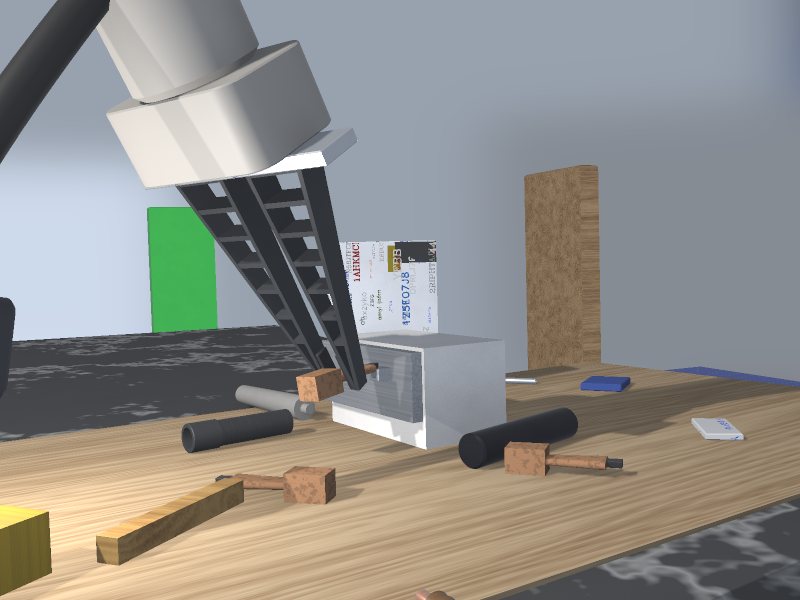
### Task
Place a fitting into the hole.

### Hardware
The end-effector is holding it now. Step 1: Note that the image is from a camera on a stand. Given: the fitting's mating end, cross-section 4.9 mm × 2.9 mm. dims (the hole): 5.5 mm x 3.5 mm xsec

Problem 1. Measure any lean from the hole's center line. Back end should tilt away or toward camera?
away
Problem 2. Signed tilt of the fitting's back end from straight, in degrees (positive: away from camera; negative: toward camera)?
-17.3°
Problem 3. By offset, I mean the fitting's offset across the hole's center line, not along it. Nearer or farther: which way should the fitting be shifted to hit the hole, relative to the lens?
Farther
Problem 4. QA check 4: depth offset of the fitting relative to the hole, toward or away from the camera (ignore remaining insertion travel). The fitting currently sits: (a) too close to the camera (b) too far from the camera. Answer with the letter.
a
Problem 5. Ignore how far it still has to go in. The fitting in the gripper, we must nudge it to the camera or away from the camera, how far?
Away from the camera, 3.5 mm.
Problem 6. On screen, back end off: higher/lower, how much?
Lower, 8.5°
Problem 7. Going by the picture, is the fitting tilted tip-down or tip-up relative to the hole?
tip-up
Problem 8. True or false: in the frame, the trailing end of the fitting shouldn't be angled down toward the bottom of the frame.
True
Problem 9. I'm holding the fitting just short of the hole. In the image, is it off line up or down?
up
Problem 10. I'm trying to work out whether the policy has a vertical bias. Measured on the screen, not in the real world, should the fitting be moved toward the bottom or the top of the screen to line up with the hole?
Bottom
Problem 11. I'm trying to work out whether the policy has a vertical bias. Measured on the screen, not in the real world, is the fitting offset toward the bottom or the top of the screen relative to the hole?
Top
